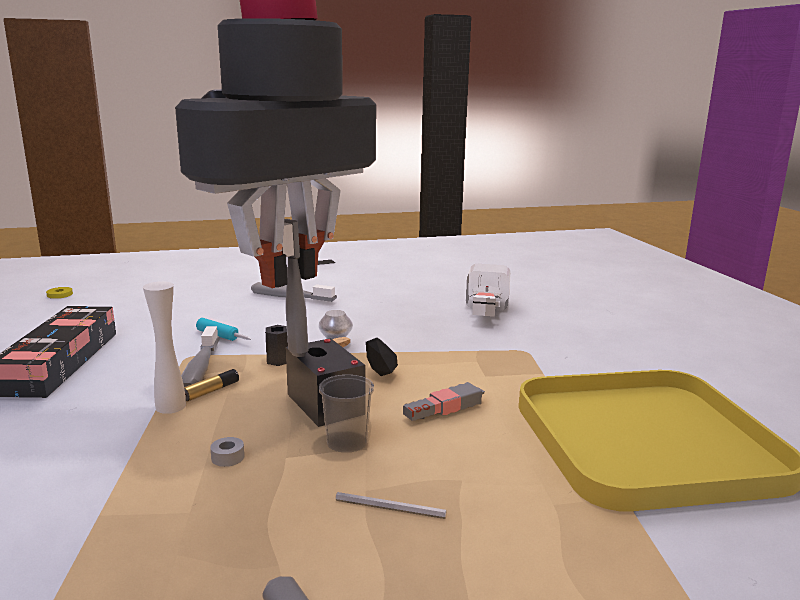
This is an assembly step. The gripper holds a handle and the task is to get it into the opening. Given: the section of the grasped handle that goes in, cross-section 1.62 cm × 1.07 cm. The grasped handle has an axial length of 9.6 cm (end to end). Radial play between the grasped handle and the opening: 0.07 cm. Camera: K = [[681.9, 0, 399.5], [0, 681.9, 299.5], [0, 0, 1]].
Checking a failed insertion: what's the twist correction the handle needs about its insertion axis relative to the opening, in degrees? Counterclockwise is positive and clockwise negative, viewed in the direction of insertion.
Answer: -17°
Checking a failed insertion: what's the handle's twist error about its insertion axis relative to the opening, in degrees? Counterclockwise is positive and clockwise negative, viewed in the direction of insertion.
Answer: 17°
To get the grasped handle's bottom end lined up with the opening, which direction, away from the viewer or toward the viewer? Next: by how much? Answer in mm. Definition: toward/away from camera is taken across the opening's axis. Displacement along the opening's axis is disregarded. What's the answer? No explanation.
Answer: away, 4 mm
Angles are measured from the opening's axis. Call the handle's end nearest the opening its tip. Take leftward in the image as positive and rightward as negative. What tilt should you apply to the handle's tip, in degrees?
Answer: 2°
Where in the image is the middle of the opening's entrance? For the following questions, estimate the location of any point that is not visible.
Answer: (316, 352)
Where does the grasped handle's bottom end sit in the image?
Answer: (298, 354)
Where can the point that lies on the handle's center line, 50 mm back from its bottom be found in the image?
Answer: (294, 286)
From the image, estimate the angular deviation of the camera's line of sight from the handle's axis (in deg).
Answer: 68°
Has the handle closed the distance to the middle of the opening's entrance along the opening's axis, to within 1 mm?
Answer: yes
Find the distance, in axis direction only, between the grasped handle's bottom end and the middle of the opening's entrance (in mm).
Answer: 0 mm
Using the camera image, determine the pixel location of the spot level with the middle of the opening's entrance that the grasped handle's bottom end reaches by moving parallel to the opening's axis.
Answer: (298, 355)
